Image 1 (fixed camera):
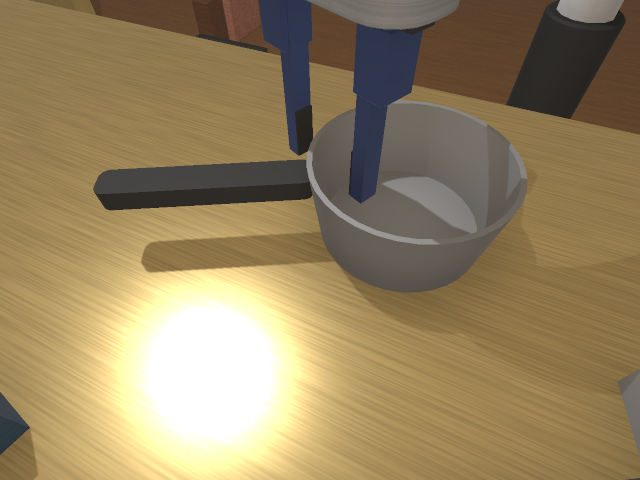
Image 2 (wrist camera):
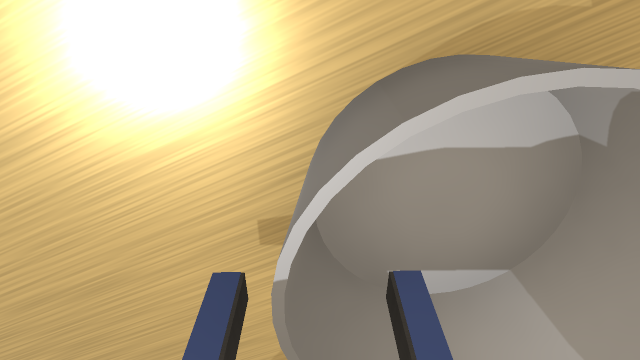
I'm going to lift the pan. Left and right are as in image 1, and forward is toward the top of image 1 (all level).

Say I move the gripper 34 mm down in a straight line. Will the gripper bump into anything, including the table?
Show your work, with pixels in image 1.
Path of the gripper's tip: (330, 170) to (329, 202)
Height above the table: 30 mm to -4 mm
After 27 mm, a finger hits the pan at (361, 211).
Answer: Yes
